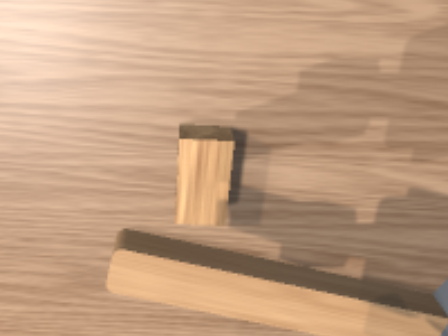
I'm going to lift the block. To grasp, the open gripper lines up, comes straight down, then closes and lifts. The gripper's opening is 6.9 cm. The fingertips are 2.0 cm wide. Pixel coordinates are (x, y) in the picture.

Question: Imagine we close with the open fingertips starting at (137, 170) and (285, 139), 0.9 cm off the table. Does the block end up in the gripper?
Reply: Yes.
